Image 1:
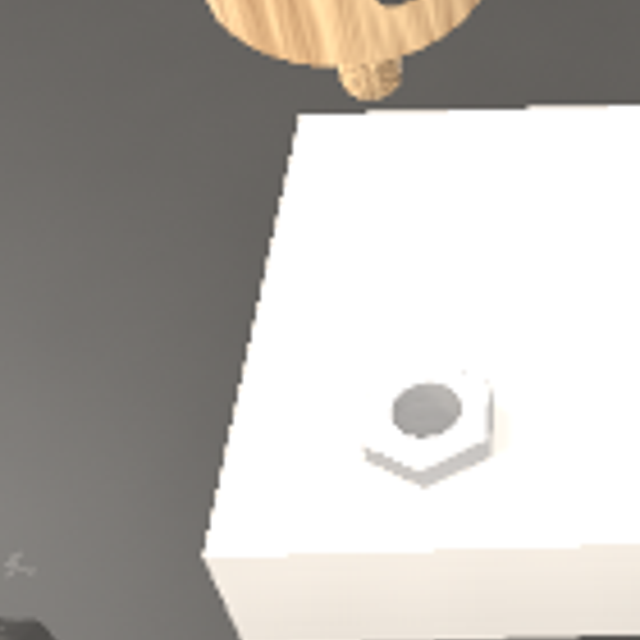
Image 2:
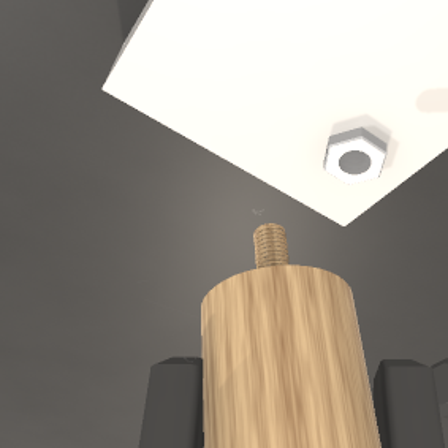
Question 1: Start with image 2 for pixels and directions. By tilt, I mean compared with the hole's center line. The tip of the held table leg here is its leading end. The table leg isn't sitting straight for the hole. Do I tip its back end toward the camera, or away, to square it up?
Toward
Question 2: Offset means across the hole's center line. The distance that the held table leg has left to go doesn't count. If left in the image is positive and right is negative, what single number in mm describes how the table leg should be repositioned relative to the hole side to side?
-16.6 mm
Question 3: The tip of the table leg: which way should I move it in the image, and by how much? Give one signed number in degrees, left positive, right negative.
-10.2°
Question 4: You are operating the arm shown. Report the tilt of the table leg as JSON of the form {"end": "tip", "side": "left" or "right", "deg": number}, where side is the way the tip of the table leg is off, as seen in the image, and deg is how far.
{"end": "tip", "side": "left", "deg": 10.2}
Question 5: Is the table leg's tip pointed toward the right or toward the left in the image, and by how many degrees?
Toward the left, 10.2°
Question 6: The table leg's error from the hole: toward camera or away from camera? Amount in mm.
Toward camera, 8.4 mm.
